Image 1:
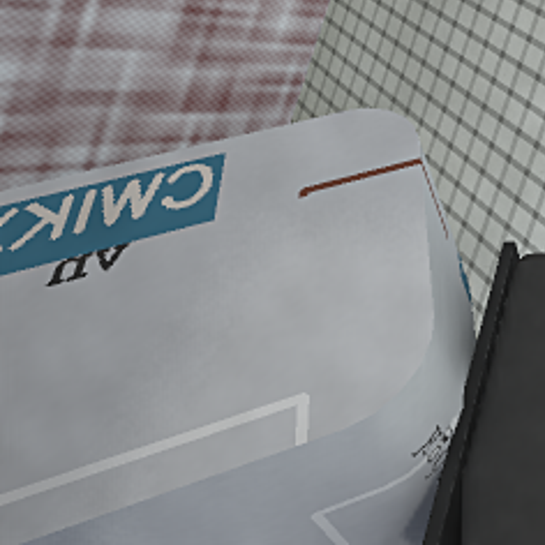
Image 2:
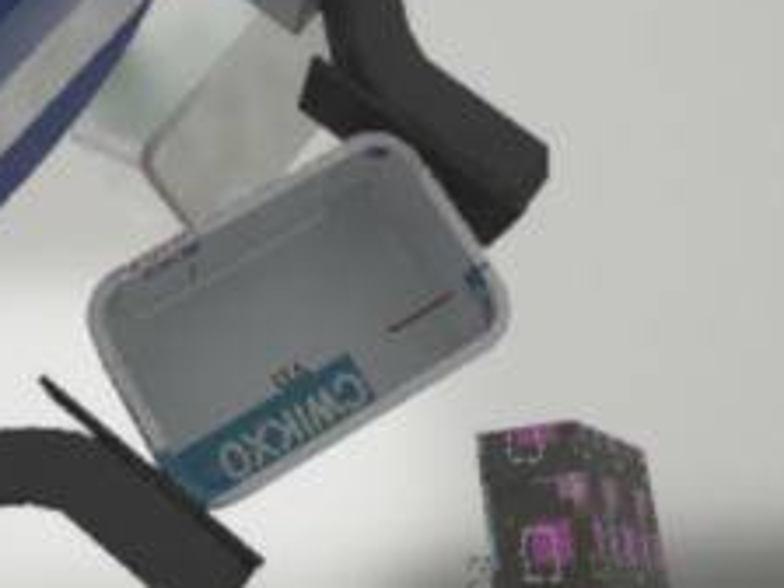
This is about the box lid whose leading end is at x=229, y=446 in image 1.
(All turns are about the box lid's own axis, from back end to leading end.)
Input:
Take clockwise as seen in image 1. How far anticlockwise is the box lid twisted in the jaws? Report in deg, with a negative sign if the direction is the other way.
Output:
21

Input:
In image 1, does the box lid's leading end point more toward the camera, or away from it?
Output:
Away
